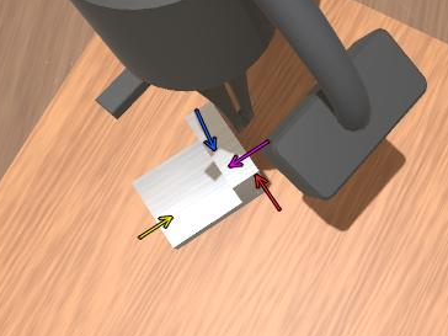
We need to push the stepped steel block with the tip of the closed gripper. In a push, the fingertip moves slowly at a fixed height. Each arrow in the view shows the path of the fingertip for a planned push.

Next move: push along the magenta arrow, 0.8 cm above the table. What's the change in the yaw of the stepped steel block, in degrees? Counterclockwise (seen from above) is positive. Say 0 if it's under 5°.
0
